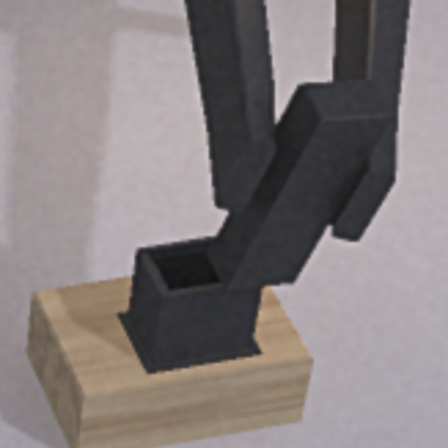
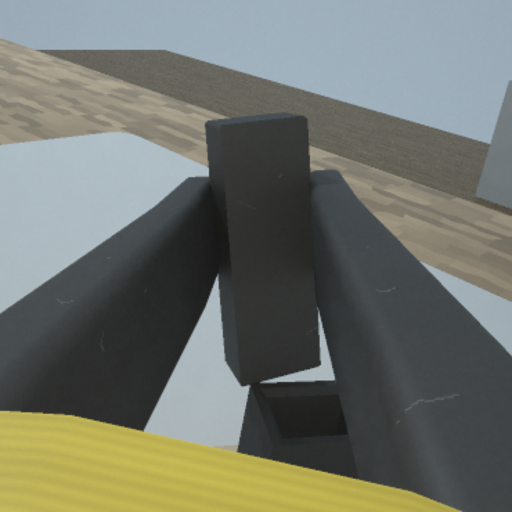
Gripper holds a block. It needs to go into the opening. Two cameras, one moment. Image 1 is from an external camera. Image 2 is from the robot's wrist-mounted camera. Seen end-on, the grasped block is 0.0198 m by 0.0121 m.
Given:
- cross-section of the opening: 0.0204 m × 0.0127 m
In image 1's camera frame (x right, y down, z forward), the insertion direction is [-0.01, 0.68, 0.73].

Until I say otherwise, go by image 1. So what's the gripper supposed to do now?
Swing the block's top 14.5° left and 4.1° away from the camera, pivoting on its tip. Roll it 4.8° clockwise, as seen from its top. Shift the block 12.3 mm left and 5.1 mm away from the camera. Then slide it straight in.

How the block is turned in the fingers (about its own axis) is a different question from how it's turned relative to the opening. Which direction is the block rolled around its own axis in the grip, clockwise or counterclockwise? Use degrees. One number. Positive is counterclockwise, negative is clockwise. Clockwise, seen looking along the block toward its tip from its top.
24.0

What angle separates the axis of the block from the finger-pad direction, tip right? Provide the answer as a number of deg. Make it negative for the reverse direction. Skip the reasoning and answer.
0.0
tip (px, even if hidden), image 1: (249, 270)
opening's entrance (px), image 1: (199, 264)
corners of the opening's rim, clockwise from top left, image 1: (153, 254), (228, 242), (247, 273), (170, 286)
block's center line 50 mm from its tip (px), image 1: (330, 127)
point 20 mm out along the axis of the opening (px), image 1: (209, 201)
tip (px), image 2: (272, 365)
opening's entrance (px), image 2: (317, 409)
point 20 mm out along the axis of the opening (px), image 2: (334, 335)
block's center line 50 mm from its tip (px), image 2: (257, 159)
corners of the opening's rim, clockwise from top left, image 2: (267, 392), (346, 389), (369, 428), (283, 433)
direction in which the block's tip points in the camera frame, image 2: [0.07, 0.98, 0.18]
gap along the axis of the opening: 4.5 mm
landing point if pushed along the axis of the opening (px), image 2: (269, 381)
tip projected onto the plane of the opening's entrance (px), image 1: (247, 284)

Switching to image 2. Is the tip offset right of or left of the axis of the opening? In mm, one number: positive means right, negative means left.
-12.3

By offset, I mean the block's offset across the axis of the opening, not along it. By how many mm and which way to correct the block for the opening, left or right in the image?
12.3 mm right
